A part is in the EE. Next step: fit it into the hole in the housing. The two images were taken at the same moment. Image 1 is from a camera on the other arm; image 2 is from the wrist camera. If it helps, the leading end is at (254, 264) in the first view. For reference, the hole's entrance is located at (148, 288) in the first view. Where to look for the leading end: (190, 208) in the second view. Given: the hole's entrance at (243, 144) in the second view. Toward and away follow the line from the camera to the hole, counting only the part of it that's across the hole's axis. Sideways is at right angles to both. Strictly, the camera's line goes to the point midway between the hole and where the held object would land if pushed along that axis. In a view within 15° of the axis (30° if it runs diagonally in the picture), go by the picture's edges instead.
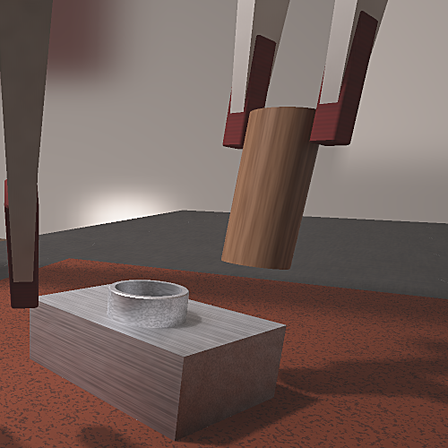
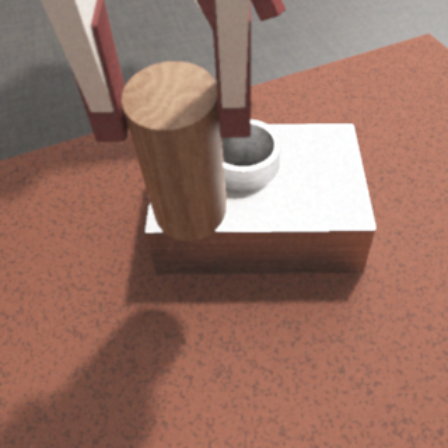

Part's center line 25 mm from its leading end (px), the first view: (268, 201)
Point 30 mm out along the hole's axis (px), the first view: (154, 211)
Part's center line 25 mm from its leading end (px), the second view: (182, 165)
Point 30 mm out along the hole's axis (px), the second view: (242, 87)
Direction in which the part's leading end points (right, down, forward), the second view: [0.03, 0.62, 0.78]
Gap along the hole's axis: 8.6 mm
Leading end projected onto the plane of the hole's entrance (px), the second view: (192, 223)
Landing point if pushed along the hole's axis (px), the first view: (251, 284)
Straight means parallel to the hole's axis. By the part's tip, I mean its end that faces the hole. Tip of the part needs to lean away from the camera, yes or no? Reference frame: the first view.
Yes
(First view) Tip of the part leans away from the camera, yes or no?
No
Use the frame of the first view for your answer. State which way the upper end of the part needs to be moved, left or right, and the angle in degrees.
Left, 3.8 degrees
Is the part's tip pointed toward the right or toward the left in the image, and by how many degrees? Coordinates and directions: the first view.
Toward the left, 3.8°
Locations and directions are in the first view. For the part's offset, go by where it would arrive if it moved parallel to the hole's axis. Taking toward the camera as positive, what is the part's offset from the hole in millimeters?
-21.7 mm
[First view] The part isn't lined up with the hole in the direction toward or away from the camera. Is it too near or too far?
Too far
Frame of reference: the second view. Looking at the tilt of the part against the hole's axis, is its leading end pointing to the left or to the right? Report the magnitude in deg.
1.0 degrees right
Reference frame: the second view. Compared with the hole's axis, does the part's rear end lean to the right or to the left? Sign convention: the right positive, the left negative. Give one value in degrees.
-1.0
